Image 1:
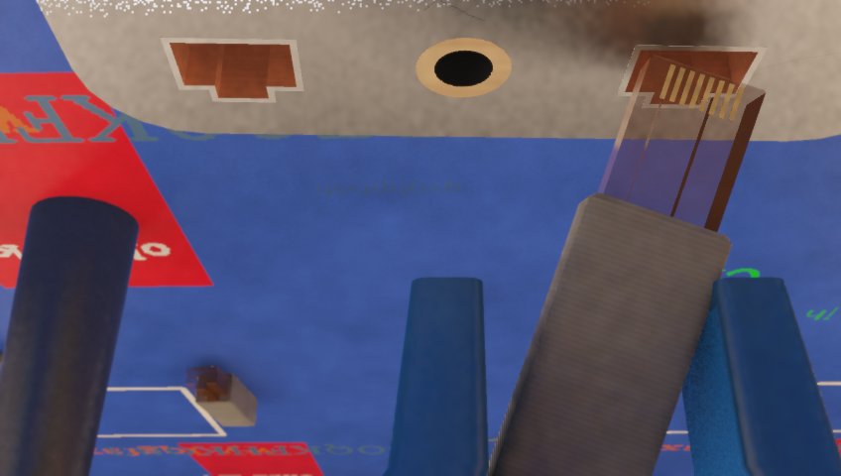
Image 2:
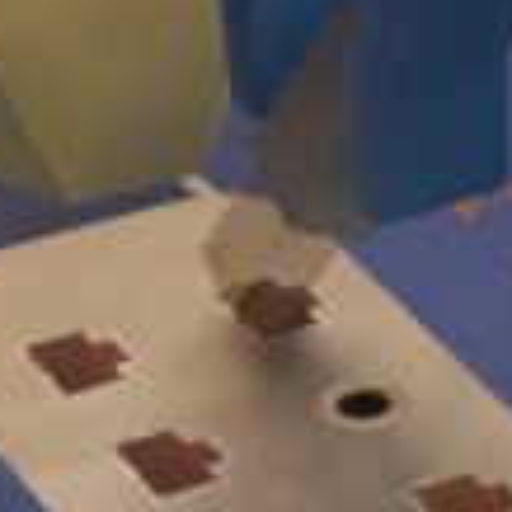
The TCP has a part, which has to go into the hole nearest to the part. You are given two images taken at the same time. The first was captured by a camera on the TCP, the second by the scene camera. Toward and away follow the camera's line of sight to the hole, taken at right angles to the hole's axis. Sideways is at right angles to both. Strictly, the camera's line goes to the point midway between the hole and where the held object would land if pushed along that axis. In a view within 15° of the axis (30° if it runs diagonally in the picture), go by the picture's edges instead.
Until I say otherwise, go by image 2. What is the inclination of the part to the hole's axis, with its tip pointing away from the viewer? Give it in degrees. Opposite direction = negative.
8
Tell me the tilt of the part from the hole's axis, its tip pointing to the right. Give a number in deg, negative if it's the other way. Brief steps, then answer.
Tip at [240, 290]
20 mm back along its center line: [328, 161]
If it were straight, that would be at [231, 131]
The difference has a component of 94.8 px to the right
At about 9.15 px/mm, that's 94.8 / 9.15 = 10.4 mm
Its tail end leans asin(10.4 / 20) = 31° that way, so its tip points to the left
Answer: -31
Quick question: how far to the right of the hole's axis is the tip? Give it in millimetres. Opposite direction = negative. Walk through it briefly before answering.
Tip at [240, 290], hole at [267, 308]
Gap along the axis ≈ 3.3 mm
Pushed straight in, it lands at [242, 316]
Its miss has a component of 25.6 px to the left
Scale that way ≈ 9.0 px/mm
Offset = 25.6 / 9.0 = 2.8 mm
Answer: -2.8
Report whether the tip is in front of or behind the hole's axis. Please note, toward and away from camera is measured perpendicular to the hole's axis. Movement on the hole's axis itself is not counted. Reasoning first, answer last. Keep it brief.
Image 2: tip at [240, 290], hole at [267, 308]
Image 1: tip at [701, 78], hole at [689, 72]
Let g be the gap along the axis, d the offset away from image 2's camera, and s the offset to the right in image 2
s ≈ -2.8 mm
In image 2 it looks 2.1 mm out along the axis: 0.87 g + 0.5 d = 2.1
In image 1 it looks 1.0 mm across the axis (right is positive): 0.7 d - 0.72 s = 1.0
Solving: g = 3.2 mm, d = -1.5 mm
Answer: In front
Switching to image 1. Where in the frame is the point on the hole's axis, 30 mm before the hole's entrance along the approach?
[734, 337]
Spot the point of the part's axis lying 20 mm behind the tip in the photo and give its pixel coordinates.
[636, 264]
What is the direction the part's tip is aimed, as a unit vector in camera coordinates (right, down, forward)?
[0.33, -0.94, 0.01]
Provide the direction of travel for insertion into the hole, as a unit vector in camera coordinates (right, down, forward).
[0.00, -0.89, 0.45]
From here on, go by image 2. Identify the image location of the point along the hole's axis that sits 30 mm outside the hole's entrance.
[253, 69]
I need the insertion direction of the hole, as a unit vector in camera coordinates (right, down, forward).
[0.04, 0.91, 0.42]
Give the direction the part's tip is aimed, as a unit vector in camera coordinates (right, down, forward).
[-0.49, 0.75, 0.45]
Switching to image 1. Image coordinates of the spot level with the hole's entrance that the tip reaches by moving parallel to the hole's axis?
[696, 53]
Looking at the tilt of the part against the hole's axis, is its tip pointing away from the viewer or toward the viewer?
Toward
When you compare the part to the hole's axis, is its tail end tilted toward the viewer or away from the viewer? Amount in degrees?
18° away
